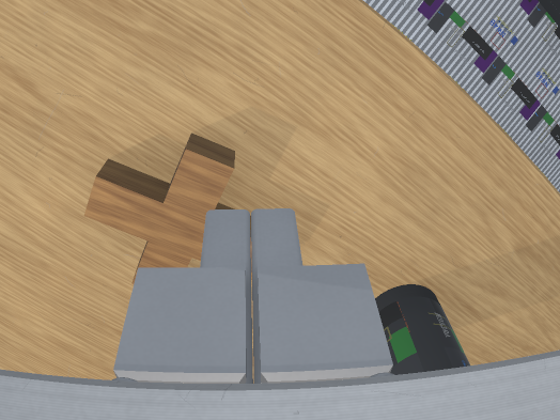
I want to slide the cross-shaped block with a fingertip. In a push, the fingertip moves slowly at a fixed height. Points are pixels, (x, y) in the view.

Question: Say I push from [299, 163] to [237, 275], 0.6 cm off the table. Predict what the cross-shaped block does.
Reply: It slides, and turns clockwise by about 50° (seen from above).

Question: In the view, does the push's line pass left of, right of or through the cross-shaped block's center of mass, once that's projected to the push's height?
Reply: Right of it

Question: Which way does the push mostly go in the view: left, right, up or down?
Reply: down
